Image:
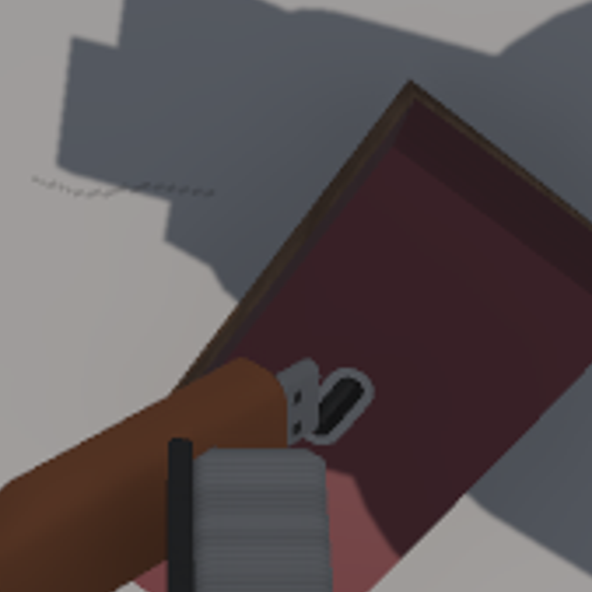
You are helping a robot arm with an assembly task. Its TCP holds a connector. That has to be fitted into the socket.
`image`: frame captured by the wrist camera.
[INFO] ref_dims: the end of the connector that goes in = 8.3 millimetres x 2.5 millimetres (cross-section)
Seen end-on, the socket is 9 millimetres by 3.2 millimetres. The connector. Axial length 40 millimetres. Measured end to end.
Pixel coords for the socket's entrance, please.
[334, 407]
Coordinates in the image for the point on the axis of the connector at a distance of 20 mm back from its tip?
[157, 483]
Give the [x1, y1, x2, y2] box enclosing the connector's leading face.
[301, 357, 321, 429]
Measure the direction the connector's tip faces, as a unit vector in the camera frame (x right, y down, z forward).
[0.73, -0.40, 0.55]
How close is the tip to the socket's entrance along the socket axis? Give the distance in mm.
13.6 mm
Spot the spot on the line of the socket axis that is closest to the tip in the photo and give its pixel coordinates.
[306, 475]
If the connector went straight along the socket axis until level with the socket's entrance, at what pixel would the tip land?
[340, 329]
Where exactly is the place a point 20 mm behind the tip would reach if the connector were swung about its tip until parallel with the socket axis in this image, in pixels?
[259, 510]
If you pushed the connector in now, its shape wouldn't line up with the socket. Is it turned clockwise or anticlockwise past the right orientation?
It's turned anticlockwise past it.
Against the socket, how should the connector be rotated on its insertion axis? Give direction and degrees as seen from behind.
Clockwise 31°
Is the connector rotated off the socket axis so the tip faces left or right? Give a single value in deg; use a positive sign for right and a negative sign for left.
+28
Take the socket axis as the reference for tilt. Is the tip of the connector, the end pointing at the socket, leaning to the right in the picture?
Yes
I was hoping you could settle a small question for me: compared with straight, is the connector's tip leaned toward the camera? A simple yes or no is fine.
Yes
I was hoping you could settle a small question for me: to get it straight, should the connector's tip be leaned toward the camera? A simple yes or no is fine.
No
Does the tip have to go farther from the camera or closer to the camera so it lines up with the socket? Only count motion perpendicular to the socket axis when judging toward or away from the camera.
Farther
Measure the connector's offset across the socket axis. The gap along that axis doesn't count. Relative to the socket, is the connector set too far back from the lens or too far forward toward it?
Too far forward toward the lens, 9.3 mm.
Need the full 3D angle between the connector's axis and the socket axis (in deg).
31
